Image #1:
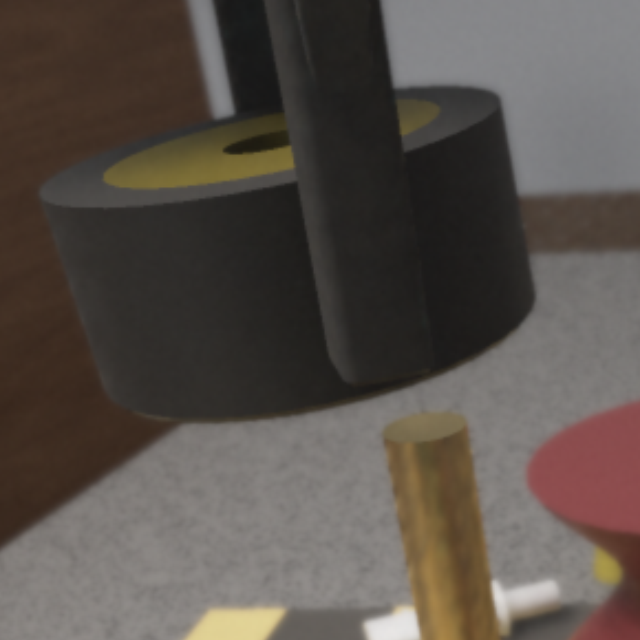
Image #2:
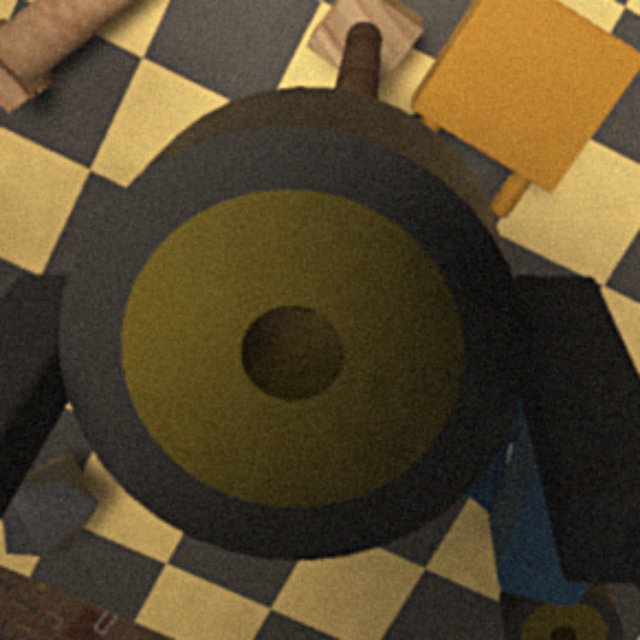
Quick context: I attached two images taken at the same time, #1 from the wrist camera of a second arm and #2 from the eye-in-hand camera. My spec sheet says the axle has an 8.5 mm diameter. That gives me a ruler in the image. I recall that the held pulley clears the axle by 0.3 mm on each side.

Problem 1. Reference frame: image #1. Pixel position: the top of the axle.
(424, 426)
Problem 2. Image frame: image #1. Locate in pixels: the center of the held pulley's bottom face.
(324, 340)
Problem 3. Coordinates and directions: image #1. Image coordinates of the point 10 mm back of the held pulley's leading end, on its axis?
(297, 234)
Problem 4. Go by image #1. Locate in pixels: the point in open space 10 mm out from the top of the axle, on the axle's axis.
(407, 327)
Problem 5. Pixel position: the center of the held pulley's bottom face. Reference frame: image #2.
(311, 272)
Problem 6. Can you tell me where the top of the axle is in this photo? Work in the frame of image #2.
(324, 296)
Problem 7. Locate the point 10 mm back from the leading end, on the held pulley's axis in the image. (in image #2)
(301, 312)
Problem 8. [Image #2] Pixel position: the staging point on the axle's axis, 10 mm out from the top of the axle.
(318, 338)
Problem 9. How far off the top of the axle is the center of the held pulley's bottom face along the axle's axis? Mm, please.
10.5 mm
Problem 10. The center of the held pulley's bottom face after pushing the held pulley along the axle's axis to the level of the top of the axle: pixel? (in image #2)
(318, 233)
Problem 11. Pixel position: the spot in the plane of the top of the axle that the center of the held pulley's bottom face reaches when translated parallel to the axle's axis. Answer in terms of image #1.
(345, 445)
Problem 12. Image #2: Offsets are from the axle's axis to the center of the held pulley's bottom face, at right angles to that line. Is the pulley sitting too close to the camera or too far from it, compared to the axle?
Too close
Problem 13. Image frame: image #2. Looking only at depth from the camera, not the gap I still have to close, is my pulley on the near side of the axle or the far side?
It's on the near side.
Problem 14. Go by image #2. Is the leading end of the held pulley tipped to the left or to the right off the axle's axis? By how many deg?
1° right
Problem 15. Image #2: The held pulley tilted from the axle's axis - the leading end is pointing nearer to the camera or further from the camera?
further
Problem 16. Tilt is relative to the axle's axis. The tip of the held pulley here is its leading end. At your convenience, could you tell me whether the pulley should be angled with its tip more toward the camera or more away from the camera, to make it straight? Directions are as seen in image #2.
Toward
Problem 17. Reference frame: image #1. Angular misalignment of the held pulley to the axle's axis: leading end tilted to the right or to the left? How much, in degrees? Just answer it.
3° right
